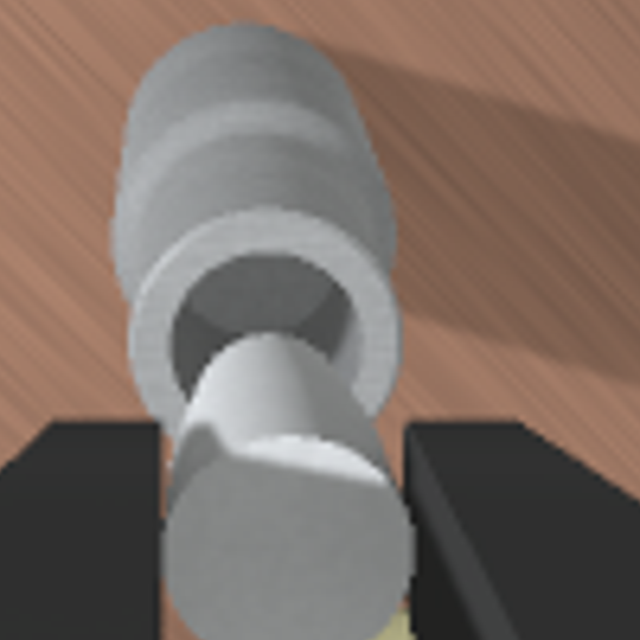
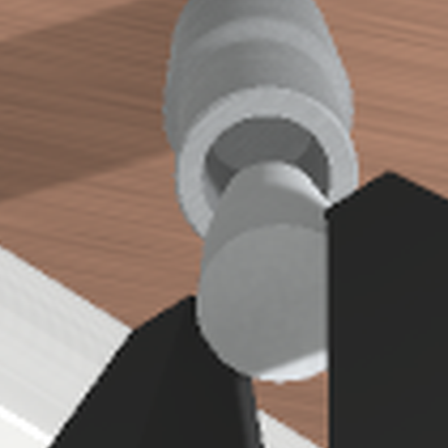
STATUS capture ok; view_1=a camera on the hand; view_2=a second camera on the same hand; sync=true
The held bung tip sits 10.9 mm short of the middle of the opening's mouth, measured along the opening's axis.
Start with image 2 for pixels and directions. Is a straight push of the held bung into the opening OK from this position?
Yes. It's lined up and straight, so guide it straight in.
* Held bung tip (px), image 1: (269, 406)
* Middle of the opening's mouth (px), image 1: (266, 346)
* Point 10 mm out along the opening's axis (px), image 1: (272, 397)
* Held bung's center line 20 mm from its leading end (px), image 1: (285, 537)
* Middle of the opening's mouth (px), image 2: (266, 178)
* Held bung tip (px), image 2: (270, 210)
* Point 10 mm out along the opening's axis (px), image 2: (270, 210)
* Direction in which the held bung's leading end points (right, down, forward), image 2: [0.00, -0.35, 0.94]
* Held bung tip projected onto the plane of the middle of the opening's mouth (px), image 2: (266, 175)
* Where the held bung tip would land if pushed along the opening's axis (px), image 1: (263, 350)
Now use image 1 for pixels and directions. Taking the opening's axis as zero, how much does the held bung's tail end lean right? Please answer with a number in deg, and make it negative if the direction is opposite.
0.2
